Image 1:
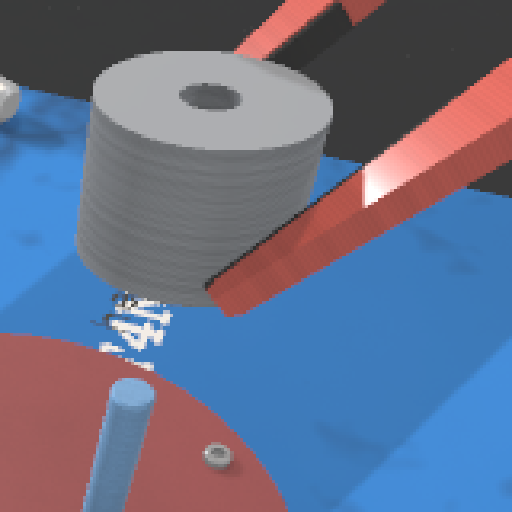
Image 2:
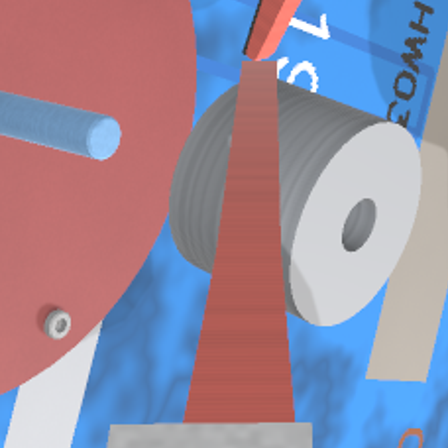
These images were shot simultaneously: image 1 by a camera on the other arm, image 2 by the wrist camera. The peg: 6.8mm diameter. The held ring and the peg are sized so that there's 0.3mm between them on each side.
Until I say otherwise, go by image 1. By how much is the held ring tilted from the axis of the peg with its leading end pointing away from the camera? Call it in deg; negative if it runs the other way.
-8
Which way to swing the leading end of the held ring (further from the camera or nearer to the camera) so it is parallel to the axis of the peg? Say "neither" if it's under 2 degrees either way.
Further
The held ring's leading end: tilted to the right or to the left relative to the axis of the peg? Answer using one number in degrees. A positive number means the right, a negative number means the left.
4
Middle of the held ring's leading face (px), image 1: (181, 248)
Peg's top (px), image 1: (133, 392)
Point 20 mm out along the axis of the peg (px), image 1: (159, 293)
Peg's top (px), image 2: (105, 138)
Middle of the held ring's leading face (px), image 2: (238, 172)
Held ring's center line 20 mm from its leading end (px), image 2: (354, 223)
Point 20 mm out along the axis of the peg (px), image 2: (202, 161)
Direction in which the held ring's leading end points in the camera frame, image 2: [-0.80, -0.29, 0.53]
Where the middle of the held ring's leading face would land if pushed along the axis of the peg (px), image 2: (98, 138)
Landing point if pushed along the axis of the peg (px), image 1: (142, 393)
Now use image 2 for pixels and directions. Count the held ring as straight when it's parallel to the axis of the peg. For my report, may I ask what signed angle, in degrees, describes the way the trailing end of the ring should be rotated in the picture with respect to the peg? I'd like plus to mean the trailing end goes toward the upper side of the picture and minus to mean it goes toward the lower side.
+8°
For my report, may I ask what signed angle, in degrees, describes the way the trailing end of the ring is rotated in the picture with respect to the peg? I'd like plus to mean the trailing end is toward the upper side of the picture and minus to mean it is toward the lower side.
-8°
